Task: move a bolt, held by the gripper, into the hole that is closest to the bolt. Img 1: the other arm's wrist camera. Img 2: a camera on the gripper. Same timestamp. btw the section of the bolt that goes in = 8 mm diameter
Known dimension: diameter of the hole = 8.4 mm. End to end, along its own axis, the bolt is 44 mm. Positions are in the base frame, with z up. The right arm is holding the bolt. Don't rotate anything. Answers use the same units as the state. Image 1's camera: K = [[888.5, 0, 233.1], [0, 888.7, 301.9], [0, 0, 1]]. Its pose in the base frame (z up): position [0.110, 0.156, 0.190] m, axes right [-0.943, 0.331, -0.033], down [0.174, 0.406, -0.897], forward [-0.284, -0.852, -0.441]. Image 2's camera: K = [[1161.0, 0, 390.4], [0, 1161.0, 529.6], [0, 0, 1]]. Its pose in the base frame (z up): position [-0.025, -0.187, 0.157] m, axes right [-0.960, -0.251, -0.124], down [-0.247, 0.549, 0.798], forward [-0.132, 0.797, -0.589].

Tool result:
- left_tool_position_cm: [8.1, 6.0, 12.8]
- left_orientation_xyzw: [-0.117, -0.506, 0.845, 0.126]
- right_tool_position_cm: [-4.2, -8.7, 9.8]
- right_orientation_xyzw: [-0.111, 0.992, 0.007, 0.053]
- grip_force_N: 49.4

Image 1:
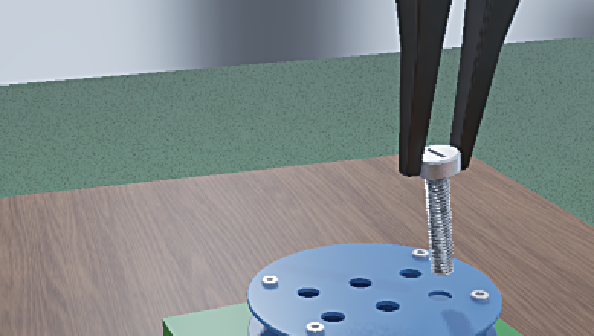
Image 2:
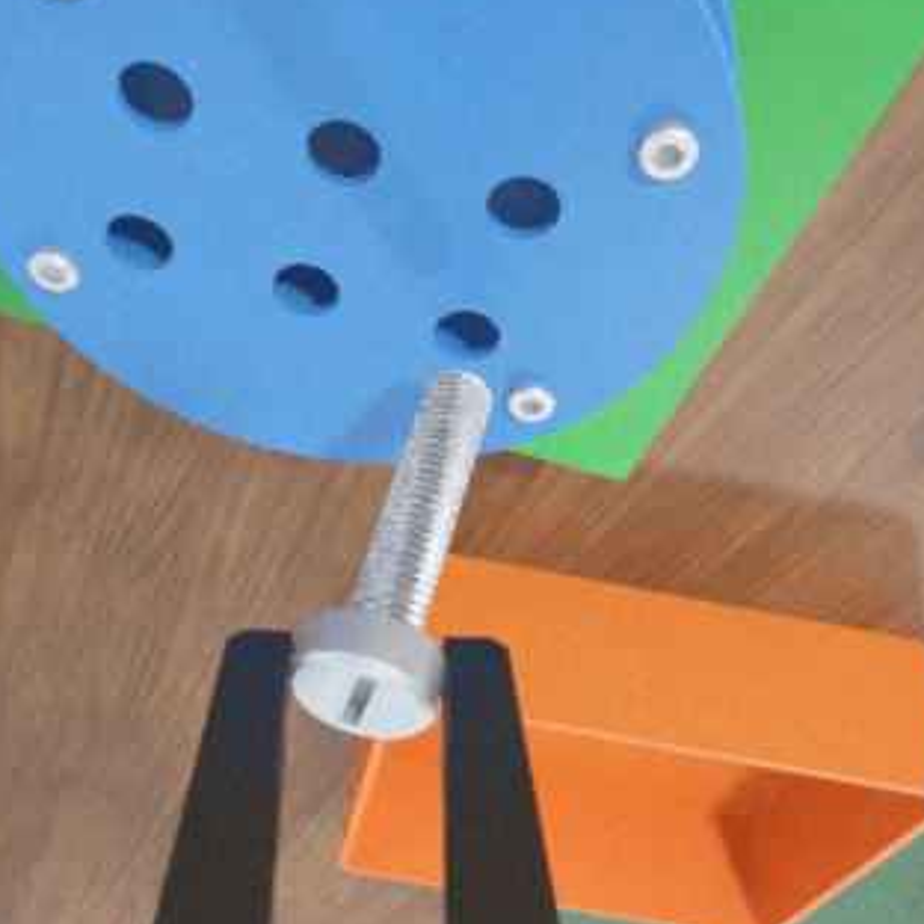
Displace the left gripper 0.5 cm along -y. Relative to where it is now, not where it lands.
[0.0, -0.5, 0.0]

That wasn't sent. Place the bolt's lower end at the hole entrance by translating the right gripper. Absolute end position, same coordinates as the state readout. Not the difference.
[-4.2, -8.7, 8.8]
